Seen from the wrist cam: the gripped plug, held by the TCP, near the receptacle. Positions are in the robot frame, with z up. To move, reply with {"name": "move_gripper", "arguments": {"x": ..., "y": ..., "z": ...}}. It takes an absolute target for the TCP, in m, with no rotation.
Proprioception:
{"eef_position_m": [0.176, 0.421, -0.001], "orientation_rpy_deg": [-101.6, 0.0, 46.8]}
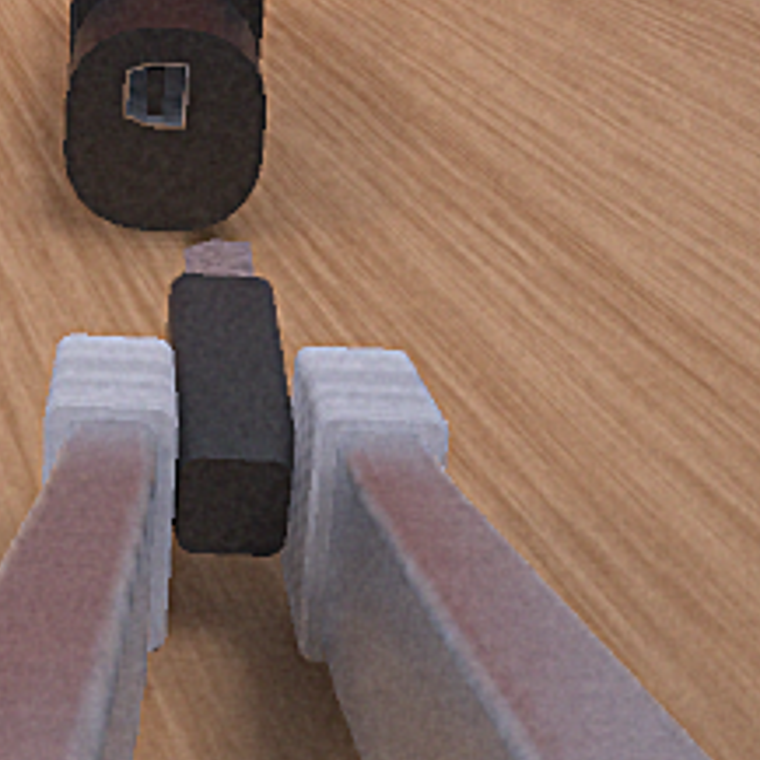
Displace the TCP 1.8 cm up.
{"name": "move_gripper", "arguments": {"x": 0.176, "y": 0.421, "z": 0.017}}

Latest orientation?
[-101.6, 0.0, 46.8]
